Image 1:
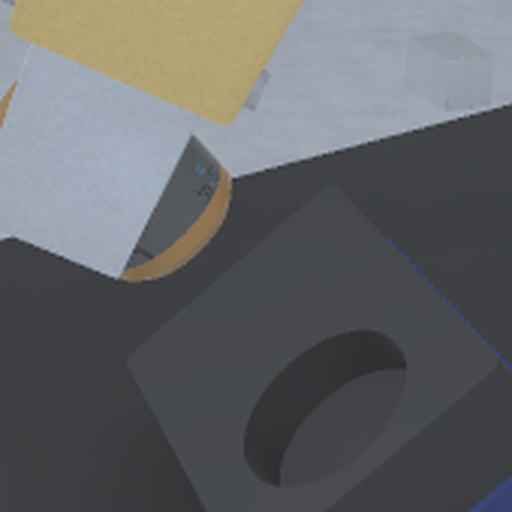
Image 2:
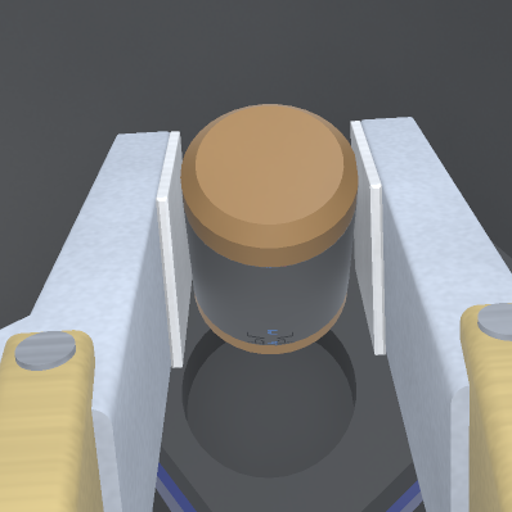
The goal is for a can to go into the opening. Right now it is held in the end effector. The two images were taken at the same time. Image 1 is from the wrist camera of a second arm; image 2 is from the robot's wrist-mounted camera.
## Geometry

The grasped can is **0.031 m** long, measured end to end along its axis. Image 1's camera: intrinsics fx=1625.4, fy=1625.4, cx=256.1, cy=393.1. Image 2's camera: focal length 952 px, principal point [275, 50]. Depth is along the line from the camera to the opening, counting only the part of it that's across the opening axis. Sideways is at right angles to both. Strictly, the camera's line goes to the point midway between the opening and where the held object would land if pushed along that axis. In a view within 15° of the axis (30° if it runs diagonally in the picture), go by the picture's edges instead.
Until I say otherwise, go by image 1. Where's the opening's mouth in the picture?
[323, 406]

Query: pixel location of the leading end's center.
[180, 231]

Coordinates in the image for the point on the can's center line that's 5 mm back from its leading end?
[159, 209]

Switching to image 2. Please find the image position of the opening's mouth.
[269, 386]

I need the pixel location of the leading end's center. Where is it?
[270, 289]

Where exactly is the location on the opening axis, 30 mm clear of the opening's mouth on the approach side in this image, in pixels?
[265, 314]

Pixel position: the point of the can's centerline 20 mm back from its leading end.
[270, 212]

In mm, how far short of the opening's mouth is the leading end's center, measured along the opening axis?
42.2 mm

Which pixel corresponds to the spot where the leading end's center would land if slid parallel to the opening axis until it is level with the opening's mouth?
[275, 396]

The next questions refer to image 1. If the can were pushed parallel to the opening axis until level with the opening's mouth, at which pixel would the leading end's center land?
[333, 399]

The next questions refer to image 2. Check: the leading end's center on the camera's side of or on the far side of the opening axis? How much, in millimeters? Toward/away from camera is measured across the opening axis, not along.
1.9 mm to the camera's side

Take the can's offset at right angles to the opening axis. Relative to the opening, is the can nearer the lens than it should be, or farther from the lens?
Nearer

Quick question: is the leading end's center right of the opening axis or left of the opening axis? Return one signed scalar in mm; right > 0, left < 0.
1.1

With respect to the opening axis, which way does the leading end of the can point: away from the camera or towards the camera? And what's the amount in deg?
3.1 degrees towards

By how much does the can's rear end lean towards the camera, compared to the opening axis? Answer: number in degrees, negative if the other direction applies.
-3.1

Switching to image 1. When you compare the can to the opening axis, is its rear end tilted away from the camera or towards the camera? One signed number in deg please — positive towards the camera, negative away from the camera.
-2.8
